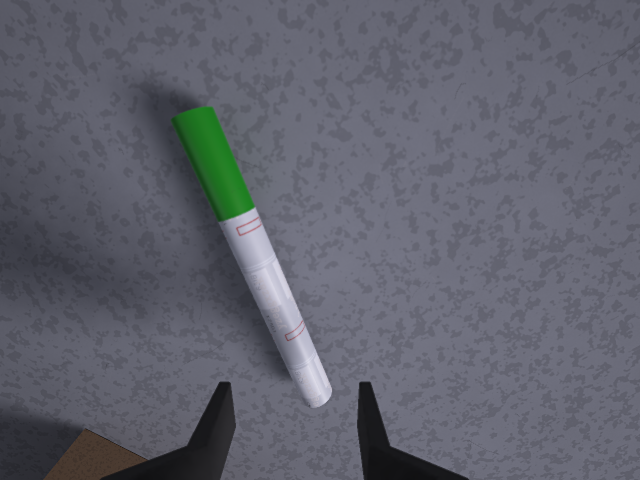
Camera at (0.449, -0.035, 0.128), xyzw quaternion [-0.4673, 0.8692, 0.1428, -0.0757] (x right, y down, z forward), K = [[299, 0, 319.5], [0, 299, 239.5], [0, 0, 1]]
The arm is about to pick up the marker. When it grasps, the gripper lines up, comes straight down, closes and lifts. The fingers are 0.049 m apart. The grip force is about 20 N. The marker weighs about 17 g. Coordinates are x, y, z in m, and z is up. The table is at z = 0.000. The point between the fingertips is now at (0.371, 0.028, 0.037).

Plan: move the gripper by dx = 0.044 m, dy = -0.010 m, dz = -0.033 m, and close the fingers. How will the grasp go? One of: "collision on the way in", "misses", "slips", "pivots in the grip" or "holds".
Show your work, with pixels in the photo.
Open fingertips: (210, 272) and (318, 272)
Their height above the table: 0.005 m
Way in: clear.
The fingers overlap it by 0.011 m from their tips.
Width at the pads: 0.023 m
Once gripped, the pads press on it head-on.
Weight: about 17 g
Center of mass: (264, 275), 0.000 m horizontally from the middle of where it's gripped
The pads can hold that.
Answer: holds
